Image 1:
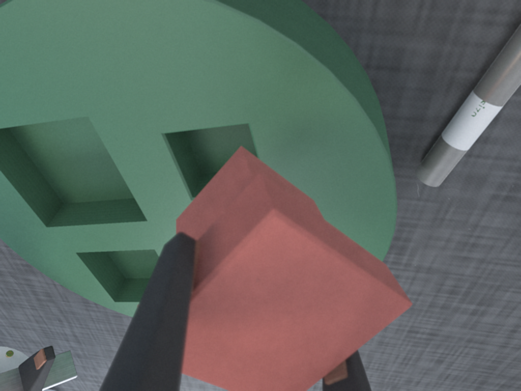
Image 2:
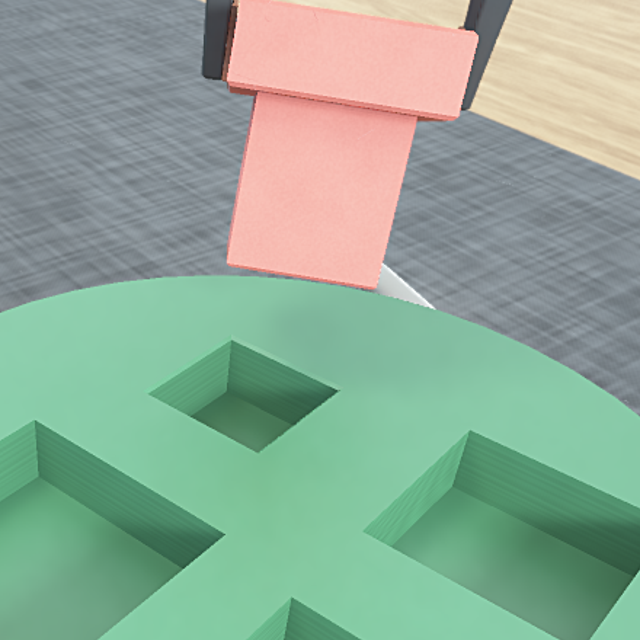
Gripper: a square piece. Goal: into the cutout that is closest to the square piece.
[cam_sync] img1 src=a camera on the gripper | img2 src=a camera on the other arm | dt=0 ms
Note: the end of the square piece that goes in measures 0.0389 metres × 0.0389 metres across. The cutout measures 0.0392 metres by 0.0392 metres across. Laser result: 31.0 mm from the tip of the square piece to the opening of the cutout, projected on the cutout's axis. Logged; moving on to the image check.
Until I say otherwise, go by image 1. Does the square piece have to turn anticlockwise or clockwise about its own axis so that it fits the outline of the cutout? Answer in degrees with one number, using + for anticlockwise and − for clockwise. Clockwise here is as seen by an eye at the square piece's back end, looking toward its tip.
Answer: -35

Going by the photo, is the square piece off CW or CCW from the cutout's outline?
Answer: It's off 35° CCW.

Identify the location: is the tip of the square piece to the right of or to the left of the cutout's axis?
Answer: right

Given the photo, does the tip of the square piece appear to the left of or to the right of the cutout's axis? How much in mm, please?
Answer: 16.9 mm right

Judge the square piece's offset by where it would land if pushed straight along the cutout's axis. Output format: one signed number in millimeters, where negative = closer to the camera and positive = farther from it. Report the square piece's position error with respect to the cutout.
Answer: -8.9

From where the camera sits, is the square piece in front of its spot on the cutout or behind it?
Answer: in front

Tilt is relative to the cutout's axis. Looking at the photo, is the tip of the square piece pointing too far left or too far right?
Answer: It's pointing too far left.

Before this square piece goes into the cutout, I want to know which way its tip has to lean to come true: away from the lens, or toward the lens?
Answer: Toward the lens

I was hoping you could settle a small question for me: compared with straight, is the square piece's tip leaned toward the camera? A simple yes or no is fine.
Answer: No
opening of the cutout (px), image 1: (217, 165)
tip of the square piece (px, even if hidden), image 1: (246, 208)
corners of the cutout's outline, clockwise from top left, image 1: (163, 134), (247, 124), (266, 193), (192, 198)
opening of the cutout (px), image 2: (243, 389)
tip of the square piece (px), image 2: (295, 267)
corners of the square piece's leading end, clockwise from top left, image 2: (229, 248), (354, 269), (372, 289), (229, 266)
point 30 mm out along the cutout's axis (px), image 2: (254, 296)
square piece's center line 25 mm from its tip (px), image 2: (315, 173)
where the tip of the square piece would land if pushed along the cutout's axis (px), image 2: (282, 362)
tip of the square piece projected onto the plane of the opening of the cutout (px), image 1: (257, 161)

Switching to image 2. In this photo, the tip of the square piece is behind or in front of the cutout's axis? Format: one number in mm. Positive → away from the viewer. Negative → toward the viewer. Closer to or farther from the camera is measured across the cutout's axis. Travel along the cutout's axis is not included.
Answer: 16.2

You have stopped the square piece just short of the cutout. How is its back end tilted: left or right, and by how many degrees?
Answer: Right, 4°
